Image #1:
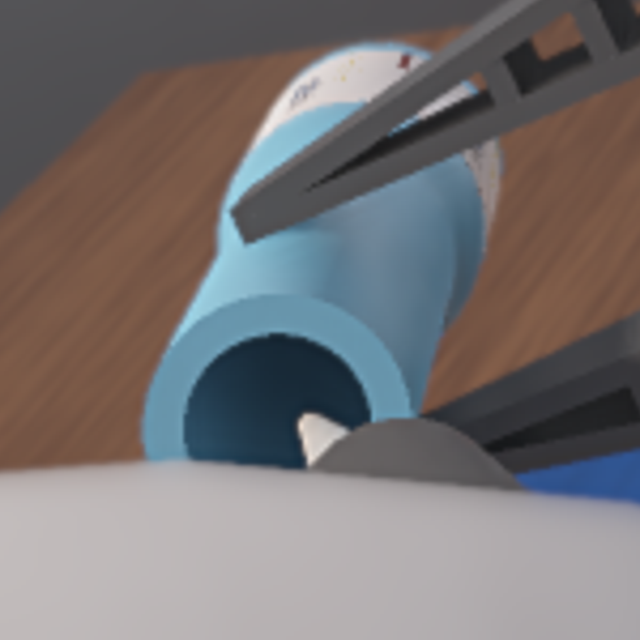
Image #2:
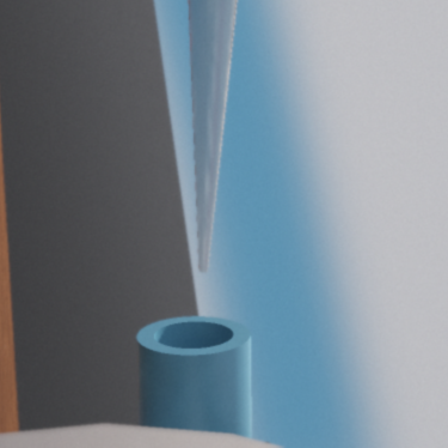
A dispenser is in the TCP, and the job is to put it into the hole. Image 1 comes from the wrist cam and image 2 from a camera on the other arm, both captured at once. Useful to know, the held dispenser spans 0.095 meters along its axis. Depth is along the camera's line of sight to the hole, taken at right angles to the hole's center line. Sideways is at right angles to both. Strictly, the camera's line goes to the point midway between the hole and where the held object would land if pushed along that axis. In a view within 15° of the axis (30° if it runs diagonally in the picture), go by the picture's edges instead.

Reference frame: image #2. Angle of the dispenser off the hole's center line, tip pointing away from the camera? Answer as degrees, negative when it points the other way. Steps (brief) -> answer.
If it were straight, the dispenser would be seen about 75° from end-on
It's seen about 60° from end-on
Its rear end leans 75 - 60 = 15° nearer to the camera, so its tip points further from the camera
Answer: 15
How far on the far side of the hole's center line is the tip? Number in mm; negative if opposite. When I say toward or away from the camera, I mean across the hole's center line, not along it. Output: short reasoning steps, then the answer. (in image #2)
Image #2: tip at (203, 270), hole at (193, 334)
Image #1: tip at (310, 424), hole at (277, 427)
Let g be the gap along the axis, d the offset away from image #2's camera, and s the offset to the right in image #2
s ≈ 1.7 mm
In image #2 it looks 10.1 mm out along the axis: 0.94 g + 0.33 d = 10.1
In image #1 it looks 2.0 mm across the axis (right is positive): -0.65 d - 0.76 s = 2.0
Solving: g = 12.5 mm, d = -5.1 mm
Answer: -5.1
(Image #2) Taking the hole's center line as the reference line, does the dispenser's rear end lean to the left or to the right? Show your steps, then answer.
Tip at (203, 270)
30 mm back along its center line: (209, 95)
If it were straight, that would be at (200, 85)
The difference has a component of 8.1 px to the right
At about 6.43 px/mm, that's 8.1 / 6.43 = 1.3 mm
Its rear end leans asin(1.3 / 30) = 2° that way, so its tip points to the left
Answer: Right
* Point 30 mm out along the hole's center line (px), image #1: (222, 569)
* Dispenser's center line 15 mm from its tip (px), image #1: (334, 454)
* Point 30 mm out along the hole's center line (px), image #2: (191, 158)
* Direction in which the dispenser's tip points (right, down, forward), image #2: [-0.04, 0.94, 0.34]
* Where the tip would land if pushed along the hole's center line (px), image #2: (204, 344)
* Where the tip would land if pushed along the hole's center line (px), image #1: (328, 373)
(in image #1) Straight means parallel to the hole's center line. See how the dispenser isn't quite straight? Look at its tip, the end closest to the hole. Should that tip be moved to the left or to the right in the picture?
Right
